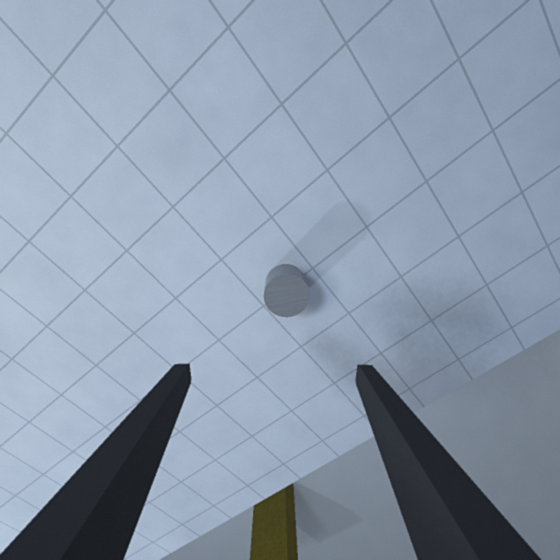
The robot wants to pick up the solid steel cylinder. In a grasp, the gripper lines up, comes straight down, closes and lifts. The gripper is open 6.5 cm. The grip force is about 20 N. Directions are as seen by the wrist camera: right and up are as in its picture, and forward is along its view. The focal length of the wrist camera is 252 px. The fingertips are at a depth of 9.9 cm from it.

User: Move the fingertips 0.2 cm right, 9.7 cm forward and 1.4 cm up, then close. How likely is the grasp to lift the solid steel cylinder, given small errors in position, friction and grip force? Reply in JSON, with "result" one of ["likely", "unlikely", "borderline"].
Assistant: {"result": "borderline"}
